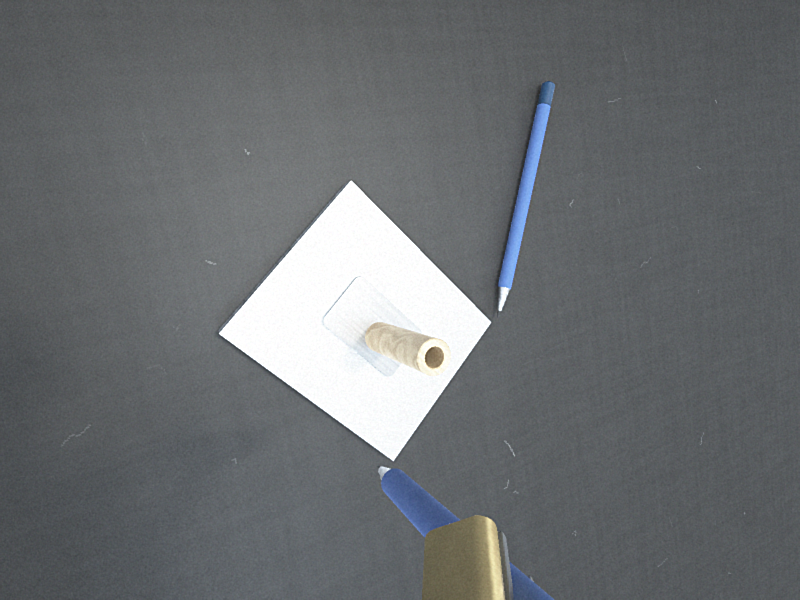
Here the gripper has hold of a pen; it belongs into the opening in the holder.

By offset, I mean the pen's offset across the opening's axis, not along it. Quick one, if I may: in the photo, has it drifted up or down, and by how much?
Down, 27.7 mm
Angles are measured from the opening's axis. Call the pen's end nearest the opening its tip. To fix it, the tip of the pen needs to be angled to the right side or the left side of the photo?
It needs to be angled to the left side.
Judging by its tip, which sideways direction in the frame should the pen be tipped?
Left
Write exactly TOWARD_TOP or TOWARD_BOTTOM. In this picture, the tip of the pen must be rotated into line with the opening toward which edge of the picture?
TOWARD_TOP
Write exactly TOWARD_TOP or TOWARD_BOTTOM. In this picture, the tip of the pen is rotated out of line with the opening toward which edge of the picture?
TOWARD_BOTTOM
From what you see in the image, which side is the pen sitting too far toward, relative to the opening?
The left
